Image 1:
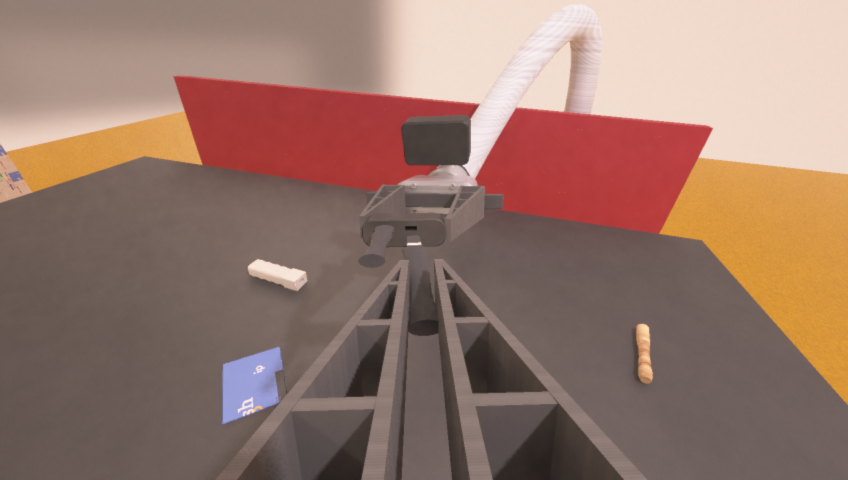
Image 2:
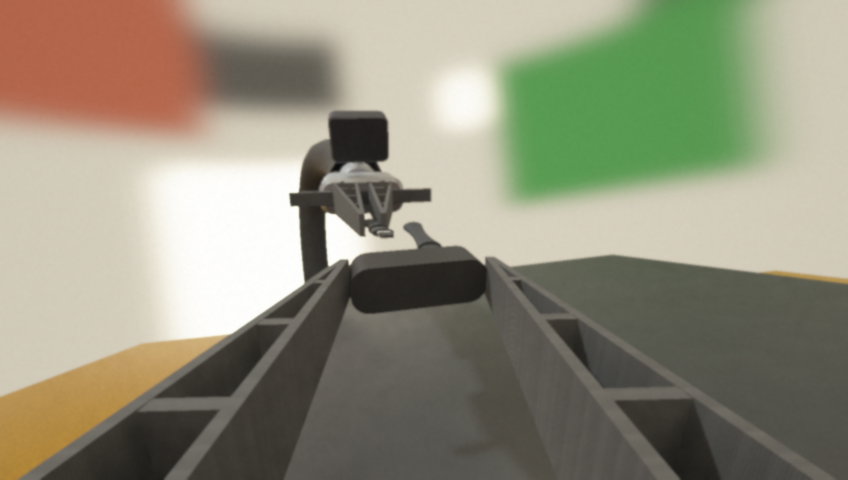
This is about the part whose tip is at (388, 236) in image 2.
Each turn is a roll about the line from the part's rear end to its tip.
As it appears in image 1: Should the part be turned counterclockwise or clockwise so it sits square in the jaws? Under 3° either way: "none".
none
